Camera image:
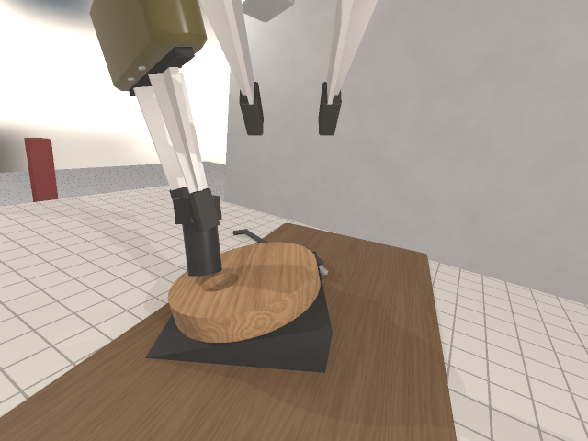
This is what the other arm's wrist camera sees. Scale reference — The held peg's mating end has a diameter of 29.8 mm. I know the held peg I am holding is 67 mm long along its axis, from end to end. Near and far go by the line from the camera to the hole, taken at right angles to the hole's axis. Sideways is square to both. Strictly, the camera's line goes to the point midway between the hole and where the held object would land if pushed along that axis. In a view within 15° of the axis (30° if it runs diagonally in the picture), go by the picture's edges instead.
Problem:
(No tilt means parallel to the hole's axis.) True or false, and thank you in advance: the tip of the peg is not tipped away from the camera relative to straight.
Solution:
True
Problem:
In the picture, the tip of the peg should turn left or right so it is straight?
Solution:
right
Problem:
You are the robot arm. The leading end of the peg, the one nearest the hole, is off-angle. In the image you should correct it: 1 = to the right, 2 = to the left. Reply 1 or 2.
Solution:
1
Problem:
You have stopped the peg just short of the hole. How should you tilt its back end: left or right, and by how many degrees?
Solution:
Left, 9°
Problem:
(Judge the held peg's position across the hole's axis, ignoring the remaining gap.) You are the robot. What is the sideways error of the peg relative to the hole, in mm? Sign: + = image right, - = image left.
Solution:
-10 mm
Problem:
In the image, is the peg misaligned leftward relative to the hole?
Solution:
Yes
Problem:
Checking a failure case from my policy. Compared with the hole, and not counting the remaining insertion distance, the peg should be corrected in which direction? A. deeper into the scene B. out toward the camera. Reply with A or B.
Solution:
B
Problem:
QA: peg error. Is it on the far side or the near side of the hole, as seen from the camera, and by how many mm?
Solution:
Far side, 20 mm
